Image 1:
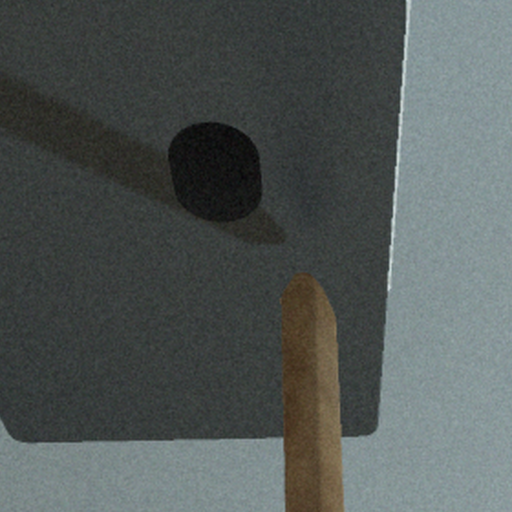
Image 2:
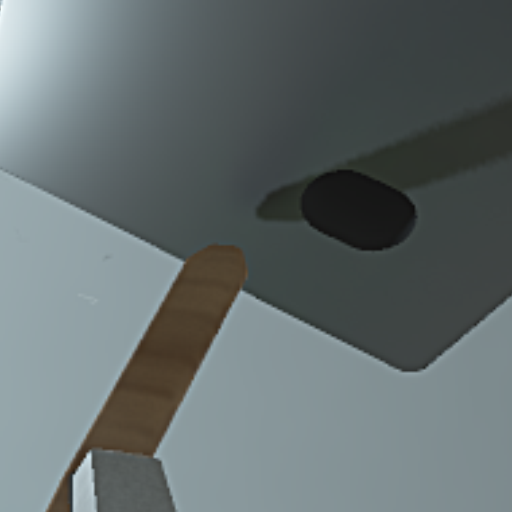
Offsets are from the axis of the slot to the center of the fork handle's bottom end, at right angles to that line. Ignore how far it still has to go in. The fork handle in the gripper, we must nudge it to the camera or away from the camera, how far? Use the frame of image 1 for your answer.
To the camera, 12 mm.
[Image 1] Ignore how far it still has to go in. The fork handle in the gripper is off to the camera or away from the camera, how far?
Away from the camera, 12 mm.
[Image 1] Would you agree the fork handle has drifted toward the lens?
No
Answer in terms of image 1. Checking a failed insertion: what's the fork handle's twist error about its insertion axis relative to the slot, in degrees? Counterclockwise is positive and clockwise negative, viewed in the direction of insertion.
28°
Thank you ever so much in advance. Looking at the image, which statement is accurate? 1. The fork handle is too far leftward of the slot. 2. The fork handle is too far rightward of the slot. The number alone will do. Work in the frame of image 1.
2
